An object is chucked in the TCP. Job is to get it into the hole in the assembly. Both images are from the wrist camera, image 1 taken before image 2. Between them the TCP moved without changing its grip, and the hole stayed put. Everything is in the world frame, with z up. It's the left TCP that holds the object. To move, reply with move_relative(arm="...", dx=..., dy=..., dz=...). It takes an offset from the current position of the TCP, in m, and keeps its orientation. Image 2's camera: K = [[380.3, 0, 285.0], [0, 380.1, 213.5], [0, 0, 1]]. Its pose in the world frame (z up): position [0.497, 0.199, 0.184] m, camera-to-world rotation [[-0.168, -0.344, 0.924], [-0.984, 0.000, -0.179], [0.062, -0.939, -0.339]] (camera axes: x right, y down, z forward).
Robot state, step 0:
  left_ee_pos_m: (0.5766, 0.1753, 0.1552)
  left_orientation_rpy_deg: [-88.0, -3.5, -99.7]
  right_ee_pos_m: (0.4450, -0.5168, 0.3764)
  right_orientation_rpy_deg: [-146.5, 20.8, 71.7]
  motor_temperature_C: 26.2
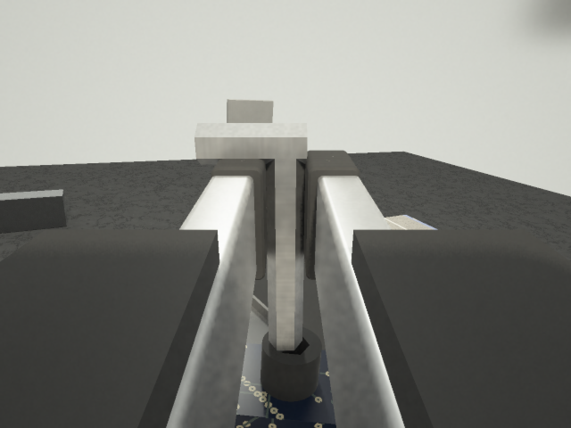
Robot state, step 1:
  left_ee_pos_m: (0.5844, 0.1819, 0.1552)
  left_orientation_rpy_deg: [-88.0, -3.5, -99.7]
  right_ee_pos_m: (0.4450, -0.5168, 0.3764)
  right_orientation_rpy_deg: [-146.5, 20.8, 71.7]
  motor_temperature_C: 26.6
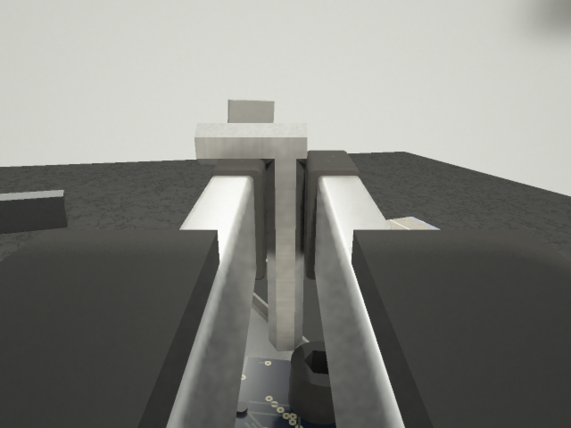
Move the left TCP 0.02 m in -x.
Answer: move_relative(arm="left", dx=-0.0200, dy=0.0000, dz=0.0000)
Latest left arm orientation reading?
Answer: [-88.0, -3.5, -99.7]
